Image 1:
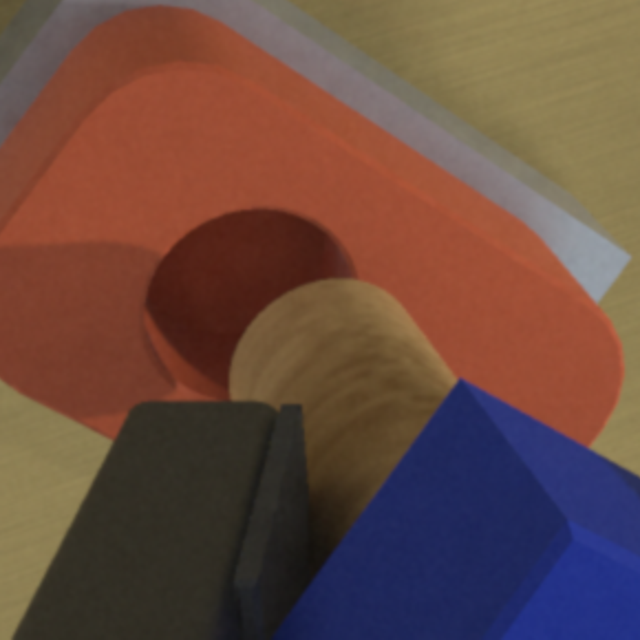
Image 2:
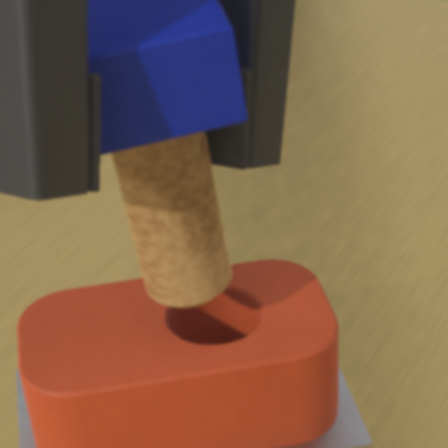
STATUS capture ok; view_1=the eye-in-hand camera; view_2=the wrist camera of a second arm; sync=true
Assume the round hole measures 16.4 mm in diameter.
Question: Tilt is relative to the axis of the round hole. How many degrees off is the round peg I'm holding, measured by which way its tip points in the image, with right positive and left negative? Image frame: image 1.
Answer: -5°

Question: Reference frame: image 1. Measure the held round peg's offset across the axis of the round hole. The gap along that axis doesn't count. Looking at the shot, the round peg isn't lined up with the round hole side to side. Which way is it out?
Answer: Right

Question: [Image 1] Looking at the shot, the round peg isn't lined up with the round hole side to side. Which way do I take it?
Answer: Left

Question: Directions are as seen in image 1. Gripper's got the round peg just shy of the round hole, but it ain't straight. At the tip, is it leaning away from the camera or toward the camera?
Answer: Toward

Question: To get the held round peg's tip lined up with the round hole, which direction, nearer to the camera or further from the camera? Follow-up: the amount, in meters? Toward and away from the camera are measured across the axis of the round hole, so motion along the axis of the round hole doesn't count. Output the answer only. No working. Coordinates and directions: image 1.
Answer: nearer, 0.002 m

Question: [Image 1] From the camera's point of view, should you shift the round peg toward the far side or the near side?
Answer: The near side
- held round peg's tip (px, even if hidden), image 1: [318, 356]
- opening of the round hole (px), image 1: [252, 308]
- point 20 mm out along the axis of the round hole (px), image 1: [293, 432]
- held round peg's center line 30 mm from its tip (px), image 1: [463, 597]
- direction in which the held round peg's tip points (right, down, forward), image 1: [-0.41, -0.28, 0.87]
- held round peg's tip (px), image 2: [190, 287]
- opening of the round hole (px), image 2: [214, 313]
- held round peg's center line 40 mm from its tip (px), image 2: [140, 63]
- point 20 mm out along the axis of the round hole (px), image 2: [206, 212]
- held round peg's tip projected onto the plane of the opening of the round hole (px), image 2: [194, 322]
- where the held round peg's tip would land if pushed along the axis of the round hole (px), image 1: [302, 316]
